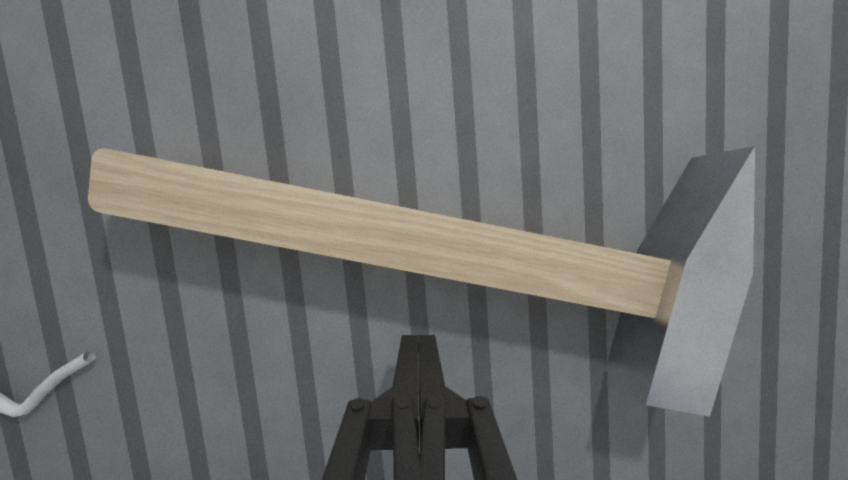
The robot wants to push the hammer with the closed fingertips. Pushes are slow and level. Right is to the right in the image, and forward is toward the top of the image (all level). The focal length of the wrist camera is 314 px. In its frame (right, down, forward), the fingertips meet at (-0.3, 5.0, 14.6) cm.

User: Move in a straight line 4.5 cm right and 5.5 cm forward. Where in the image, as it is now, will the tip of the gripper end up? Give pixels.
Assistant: (517, 229)

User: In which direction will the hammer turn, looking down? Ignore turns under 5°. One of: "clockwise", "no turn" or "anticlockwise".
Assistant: clockwise
